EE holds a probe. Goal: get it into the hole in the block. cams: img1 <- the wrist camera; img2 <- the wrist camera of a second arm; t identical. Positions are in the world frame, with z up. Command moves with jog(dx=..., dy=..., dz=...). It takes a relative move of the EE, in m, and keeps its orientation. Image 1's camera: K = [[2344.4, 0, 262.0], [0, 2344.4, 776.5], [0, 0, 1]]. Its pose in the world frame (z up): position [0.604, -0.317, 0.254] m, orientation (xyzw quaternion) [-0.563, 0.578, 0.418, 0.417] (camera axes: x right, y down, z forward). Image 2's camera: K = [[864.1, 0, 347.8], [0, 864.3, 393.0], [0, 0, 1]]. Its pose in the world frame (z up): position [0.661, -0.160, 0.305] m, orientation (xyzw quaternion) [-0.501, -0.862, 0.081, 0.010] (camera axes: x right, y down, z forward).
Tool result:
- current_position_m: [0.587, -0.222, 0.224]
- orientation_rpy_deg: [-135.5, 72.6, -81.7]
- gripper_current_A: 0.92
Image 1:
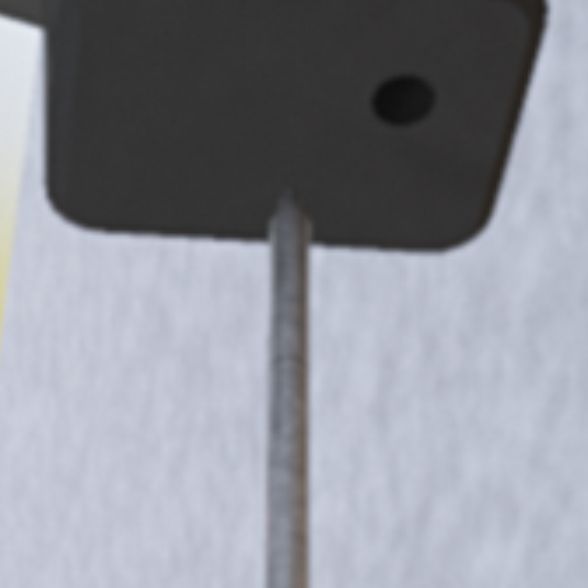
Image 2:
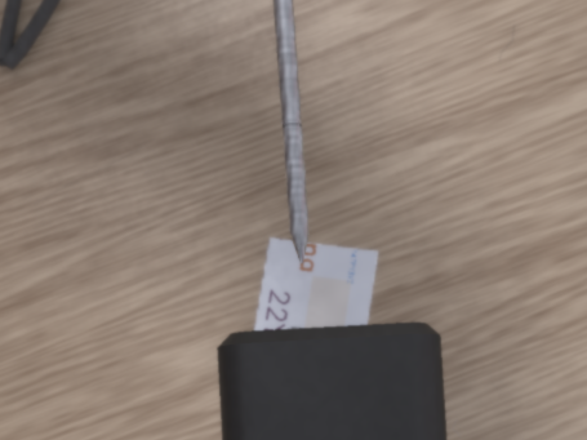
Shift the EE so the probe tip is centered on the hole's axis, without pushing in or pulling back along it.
jog(dx=0.000, dy=-0.001, dz=-0.008)
